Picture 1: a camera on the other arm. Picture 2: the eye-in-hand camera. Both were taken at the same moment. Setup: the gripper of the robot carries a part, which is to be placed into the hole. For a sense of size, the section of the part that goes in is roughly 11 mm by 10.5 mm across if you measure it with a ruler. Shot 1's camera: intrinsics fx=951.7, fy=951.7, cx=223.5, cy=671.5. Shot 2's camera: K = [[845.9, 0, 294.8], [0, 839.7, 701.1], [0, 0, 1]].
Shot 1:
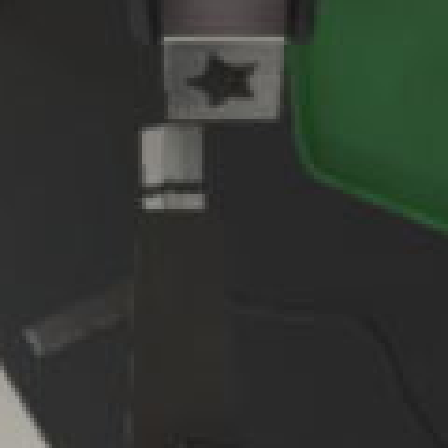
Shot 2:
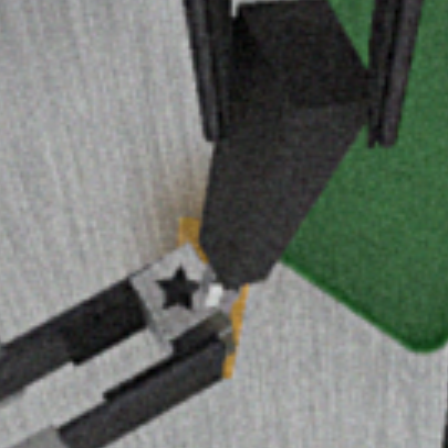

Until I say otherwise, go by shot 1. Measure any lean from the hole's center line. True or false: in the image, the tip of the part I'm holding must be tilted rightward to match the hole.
True

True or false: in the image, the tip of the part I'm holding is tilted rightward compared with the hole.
False

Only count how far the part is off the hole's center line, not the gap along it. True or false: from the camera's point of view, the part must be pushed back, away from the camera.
False

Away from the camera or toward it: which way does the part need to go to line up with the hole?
toward

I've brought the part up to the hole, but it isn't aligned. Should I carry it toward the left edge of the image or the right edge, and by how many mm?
The right edge, 8.9 mm

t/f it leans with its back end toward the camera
false
